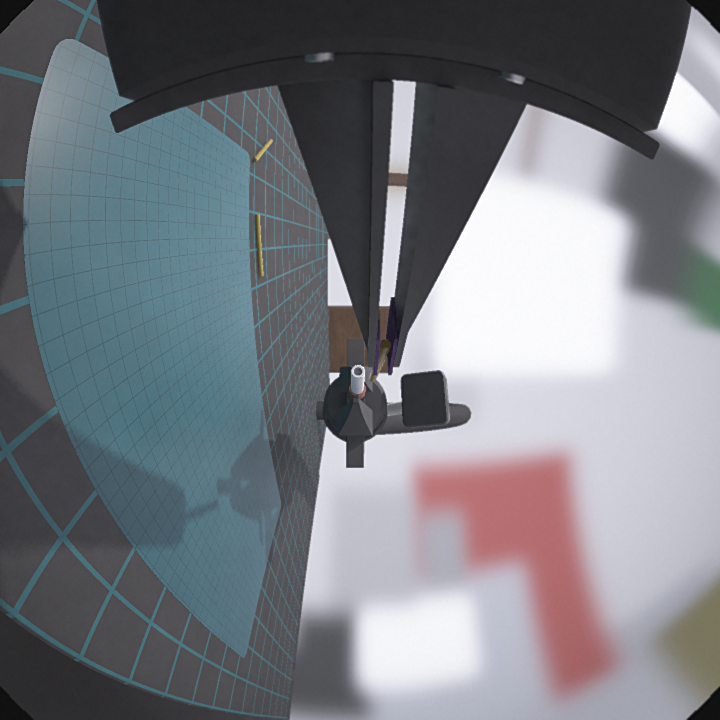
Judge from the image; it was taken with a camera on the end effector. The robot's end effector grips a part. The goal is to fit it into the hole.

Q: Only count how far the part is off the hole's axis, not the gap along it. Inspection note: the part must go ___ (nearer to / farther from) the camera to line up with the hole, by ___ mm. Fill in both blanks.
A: Farther from, 3.8 mm
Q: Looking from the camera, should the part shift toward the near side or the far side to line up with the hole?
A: Far side
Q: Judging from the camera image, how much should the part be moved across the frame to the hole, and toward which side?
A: 9.2 mm toward the left
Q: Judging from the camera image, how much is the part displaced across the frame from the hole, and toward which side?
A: 9.2 mm toward the right
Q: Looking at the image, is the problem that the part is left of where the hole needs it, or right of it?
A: It's right of it.
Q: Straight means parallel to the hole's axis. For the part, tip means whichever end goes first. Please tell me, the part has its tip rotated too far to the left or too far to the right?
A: Too far to the left.
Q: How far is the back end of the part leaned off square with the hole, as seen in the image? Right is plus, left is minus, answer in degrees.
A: 2.3°
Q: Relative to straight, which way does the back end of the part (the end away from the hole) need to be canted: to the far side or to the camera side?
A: Far side
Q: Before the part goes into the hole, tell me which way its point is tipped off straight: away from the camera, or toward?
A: Away
